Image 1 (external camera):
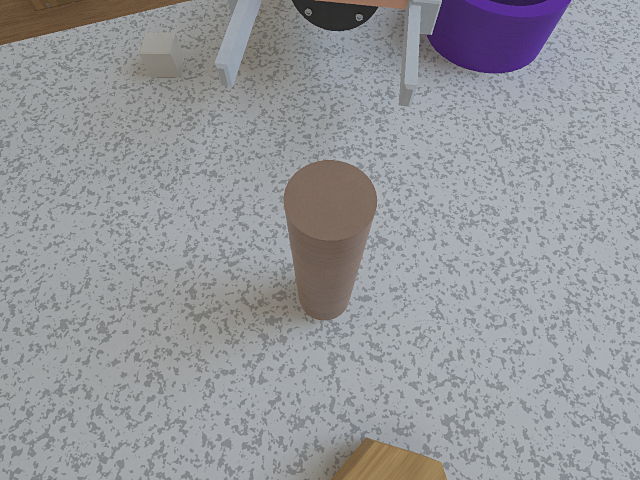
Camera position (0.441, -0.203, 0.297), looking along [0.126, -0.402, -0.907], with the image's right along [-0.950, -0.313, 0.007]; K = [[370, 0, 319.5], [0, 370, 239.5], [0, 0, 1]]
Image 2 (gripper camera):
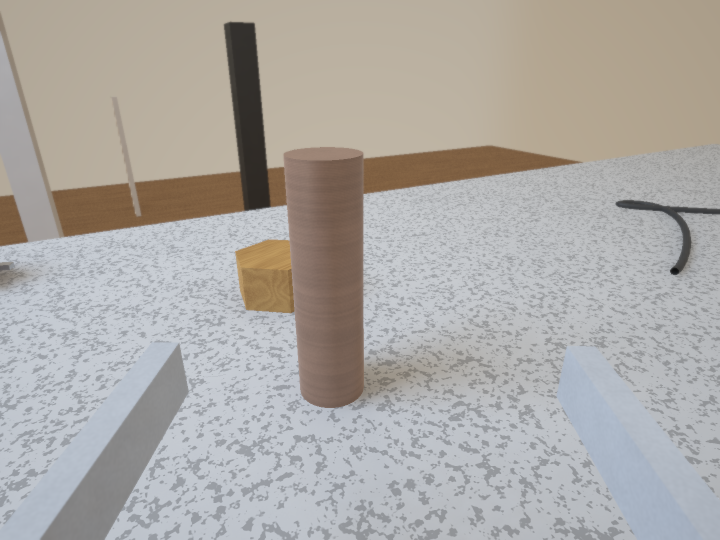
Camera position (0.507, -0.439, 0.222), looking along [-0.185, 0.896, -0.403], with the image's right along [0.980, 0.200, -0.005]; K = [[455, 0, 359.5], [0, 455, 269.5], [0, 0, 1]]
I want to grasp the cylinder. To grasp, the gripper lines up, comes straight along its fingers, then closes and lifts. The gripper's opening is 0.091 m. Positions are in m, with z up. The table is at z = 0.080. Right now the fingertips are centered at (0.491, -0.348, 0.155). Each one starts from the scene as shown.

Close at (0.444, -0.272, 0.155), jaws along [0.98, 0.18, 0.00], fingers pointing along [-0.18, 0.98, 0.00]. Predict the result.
It slips out as the fingers close.

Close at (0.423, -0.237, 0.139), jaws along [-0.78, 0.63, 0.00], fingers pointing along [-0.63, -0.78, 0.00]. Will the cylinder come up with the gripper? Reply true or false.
false

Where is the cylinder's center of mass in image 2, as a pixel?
(328, 283)

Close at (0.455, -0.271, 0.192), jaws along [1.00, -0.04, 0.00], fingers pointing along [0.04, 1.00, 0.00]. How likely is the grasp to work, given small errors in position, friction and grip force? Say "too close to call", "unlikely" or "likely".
too close to call

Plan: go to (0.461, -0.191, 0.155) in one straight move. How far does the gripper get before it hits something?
About 0.154 m

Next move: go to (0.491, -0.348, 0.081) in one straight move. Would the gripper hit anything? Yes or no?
Yes
